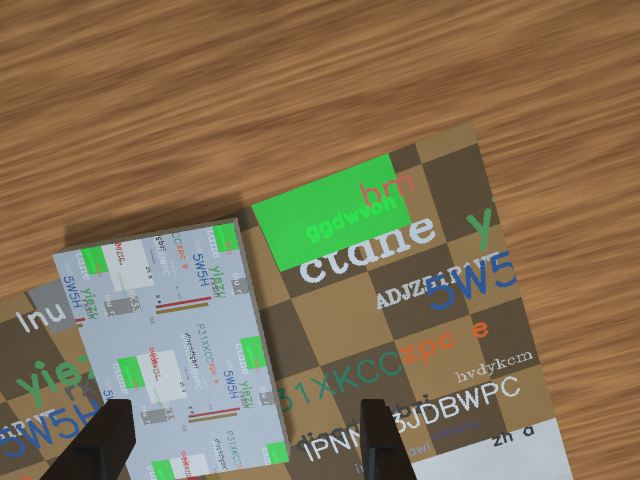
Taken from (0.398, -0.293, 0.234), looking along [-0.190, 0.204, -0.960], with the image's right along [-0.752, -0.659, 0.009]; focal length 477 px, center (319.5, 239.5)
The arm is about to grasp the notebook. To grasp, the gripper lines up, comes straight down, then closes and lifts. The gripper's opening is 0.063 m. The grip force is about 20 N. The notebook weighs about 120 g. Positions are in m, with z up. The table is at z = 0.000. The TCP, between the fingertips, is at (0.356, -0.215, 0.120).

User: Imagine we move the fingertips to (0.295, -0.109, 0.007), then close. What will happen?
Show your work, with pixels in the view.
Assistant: Open fingertips: (186, 472) and (295, 472)
Their height above the table: 0.007 m
Way in: a finger hits the notebook at (173, 479).
Answer: A finger hits the notebook on the way in.
